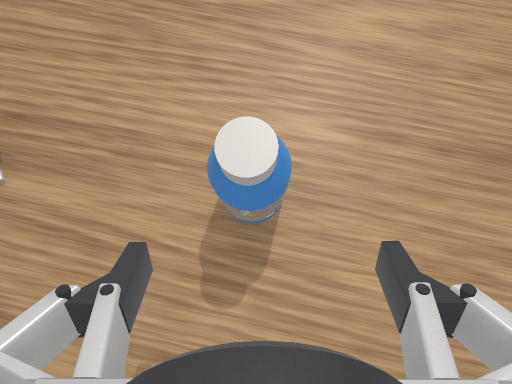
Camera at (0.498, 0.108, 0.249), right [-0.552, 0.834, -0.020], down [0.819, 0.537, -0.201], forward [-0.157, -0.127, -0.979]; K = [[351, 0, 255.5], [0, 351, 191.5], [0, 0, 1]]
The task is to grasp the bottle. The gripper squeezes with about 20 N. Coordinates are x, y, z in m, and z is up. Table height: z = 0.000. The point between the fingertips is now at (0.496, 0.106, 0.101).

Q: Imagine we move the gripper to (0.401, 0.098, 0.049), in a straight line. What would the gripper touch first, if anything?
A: The bottle

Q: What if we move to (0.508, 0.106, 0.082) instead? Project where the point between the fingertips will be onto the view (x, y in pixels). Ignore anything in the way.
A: (248, 279)

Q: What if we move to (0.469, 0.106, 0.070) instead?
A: (292, 212)

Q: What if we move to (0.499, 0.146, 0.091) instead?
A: (336, 315)

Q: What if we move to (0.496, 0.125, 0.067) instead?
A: (294, 278)

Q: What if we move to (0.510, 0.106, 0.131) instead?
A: (239, 291)

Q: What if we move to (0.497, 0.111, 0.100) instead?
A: (270, 264)

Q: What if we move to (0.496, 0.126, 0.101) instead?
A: (303, 283)
